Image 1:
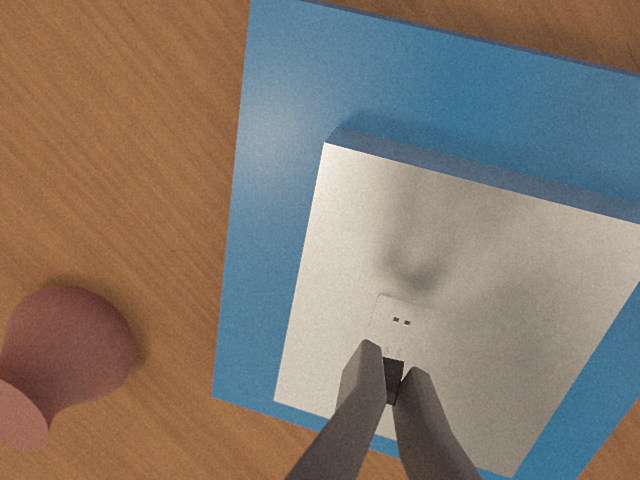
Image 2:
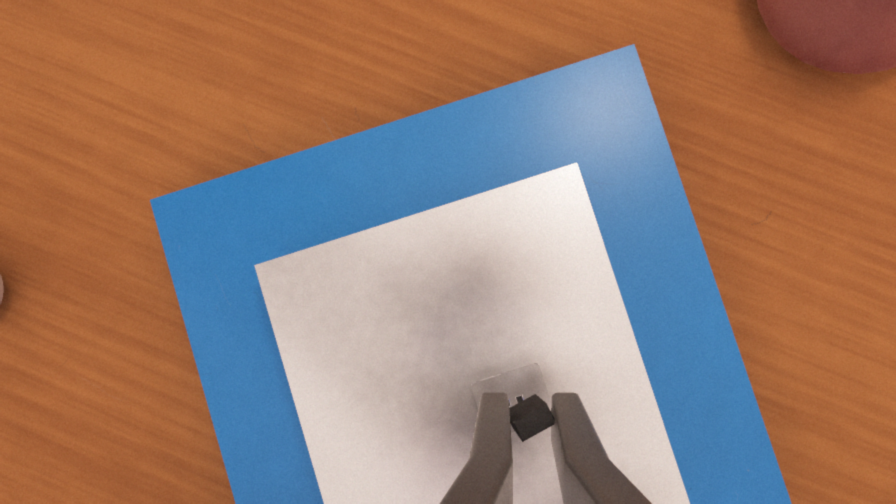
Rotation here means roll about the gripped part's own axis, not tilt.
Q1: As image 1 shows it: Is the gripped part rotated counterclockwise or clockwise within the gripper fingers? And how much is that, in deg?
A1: Counterclockwise, 27 degrees

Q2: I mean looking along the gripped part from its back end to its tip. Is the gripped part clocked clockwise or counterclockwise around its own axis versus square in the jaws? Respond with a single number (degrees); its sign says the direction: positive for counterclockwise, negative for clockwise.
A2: 27

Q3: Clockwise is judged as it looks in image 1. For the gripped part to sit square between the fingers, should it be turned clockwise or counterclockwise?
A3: Clockwise

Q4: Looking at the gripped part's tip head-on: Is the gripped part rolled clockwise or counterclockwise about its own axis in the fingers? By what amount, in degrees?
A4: Clockwise, 27 degrees
